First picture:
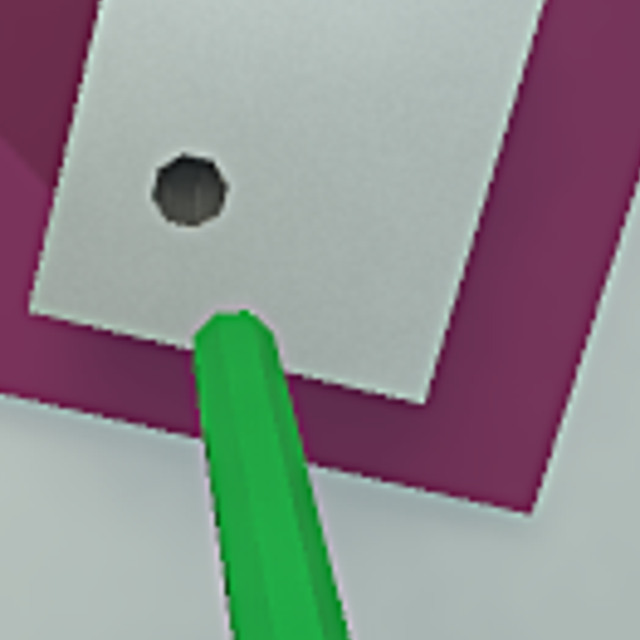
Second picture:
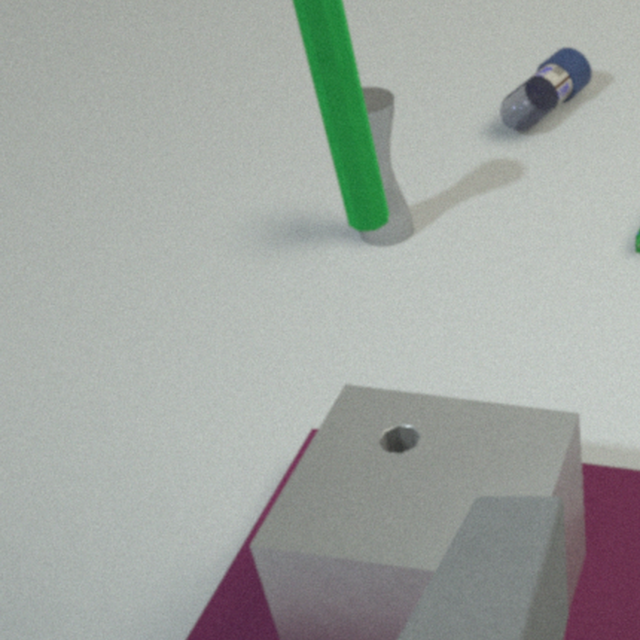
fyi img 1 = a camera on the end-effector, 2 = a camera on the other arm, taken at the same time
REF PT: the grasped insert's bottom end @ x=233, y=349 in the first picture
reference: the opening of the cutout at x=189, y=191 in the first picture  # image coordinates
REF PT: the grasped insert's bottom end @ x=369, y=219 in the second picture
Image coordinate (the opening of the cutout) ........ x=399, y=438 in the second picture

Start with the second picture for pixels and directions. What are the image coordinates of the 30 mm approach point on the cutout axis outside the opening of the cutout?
x=380, y=334
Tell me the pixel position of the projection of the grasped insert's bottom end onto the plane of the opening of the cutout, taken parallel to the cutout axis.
x=410, y=452
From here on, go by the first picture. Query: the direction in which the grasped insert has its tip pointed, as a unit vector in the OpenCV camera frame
[-0.12, -0.34, 0.93]
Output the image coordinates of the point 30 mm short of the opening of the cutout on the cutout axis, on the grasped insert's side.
x=186, y=271
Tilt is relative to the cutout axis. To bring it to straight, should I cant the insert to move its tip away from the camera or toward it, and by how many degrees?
Tip away from the camera, 1.7°
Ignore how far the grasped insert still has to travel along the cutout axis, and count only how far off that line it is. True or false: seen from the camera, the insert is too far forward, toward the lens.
True
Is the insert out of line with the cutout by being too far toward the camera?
Yes
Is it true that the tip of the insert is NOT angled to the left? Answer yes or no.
no
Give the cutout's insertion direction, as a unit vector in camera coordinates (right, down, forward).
[-0.06, -0.31, 0.95]
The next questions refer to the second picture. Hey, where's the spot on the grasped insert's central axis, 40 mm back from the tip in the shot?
x=323, y=23
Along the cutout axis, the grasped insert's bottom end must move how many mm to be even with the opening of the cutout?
61.2 mm
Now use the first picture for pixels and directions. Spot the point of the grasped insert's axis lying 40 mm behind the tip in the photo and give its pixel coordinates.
x=275, y=563
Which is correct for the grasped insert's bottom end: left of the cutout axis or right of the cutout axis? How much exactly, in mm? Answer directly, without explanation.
Right, 4.4 mm
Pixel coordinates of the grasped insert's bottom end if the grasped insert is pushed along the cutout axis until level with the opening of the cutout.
x=228, y=167
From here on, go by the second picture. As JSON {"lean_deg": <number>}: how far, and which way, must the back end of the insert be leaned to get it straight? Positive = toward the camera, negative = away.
{"lean_deg": -3.2}
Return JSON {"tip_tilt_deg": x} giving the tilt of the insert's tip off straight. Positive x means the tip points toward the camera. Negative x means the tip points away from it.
{"tip_tilt_deg": -3.2}
